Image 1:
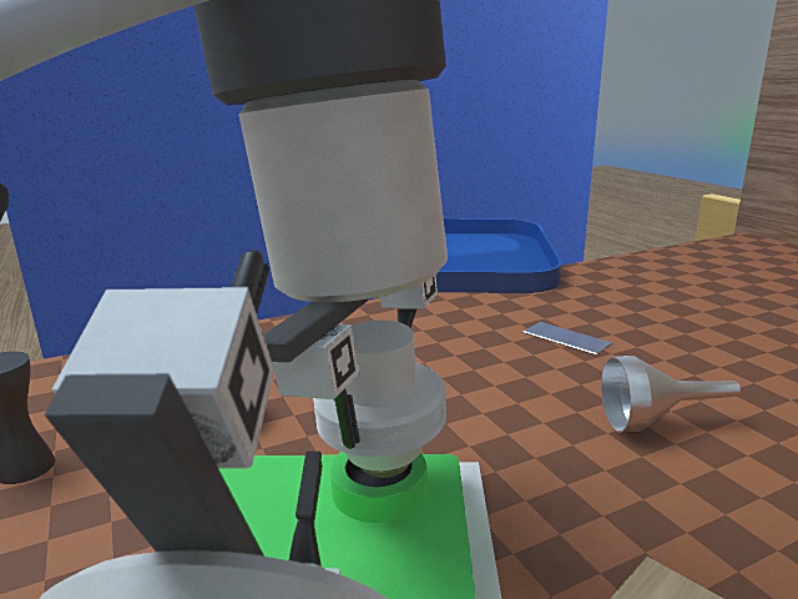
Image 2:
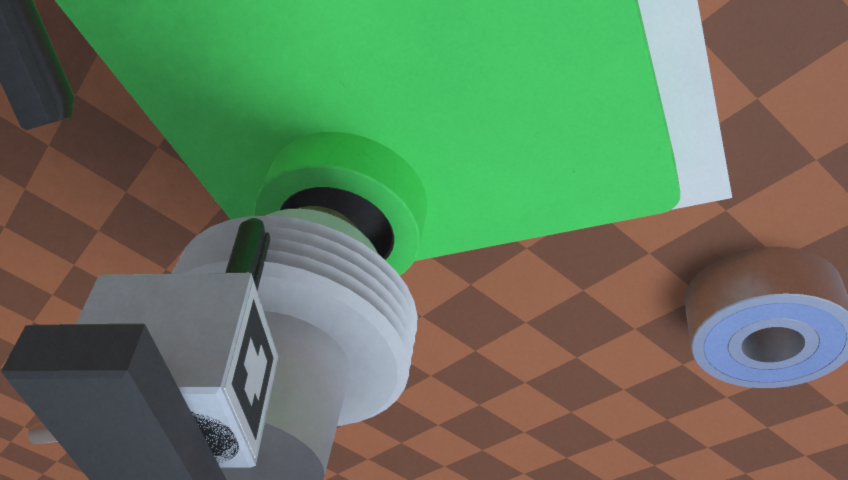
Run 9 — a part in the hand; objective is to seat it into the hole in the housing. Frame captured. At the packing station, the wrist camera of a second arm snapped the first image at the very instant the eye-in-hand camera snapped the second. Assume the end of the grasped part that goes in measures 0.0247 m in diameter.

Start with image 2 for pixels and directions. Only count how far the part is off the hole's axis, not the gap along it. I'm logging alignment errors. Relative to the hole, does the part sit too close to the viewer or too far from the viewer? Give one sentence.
It sits too far from the viewer.
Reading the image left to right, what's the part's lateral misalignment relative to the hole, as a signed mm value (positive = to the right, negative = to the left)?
-2.6 mm
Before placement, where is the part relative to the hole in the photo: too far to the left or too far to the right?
It's too far to the left.
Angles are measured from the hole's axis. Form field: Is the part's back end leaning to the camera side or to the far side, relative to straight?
The back end leans 3° to the camera side.
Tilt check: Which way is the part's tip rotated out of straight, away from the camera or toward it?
The tip is rotated 3° away from the camera.
